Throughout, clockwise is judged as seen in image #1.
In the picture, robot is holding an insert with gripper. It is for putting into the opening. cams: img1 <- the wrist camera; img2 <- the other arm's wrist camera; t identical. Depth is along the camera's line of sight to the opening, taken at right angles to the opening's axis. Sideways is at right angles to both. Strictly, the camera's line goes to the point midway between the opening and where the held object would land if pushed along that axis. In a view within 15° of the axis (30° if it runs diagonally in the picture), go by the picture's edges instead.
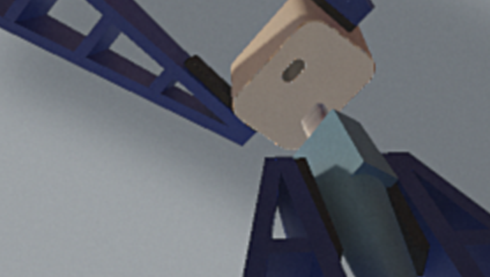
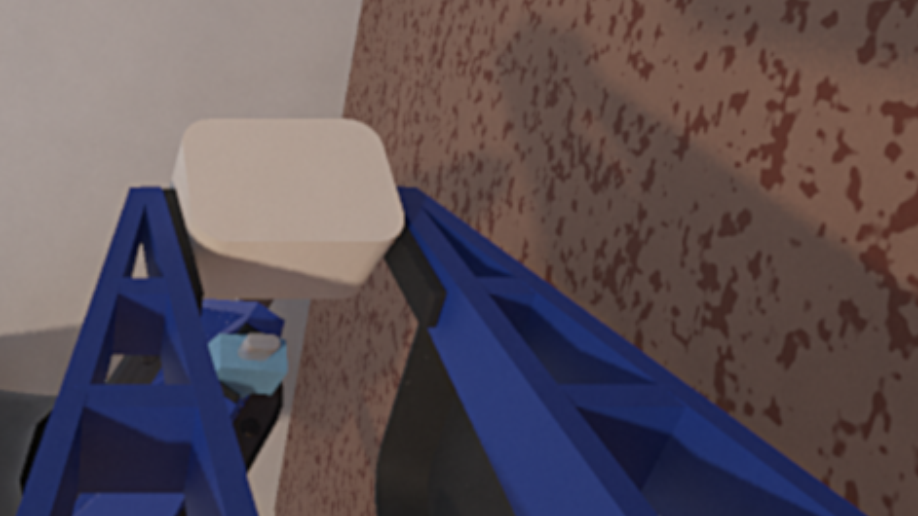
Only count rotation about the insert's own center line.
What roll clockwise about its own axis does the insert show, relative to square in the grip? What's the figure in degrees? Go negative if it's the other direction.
31
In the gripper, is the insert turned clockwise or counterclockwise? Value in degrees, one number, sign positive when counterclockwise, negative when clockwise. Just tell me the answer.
-31
